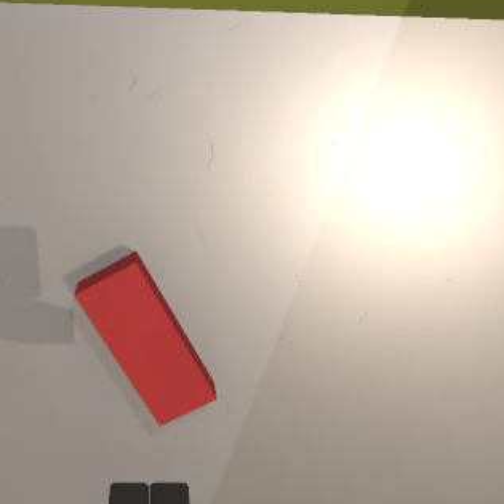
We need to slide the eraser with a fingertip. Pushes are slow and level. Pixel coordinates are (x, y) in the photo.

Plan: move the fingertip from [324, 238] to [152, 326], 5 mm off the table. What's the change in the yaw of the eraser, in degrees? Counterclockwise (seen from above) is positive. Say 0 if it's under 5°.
25
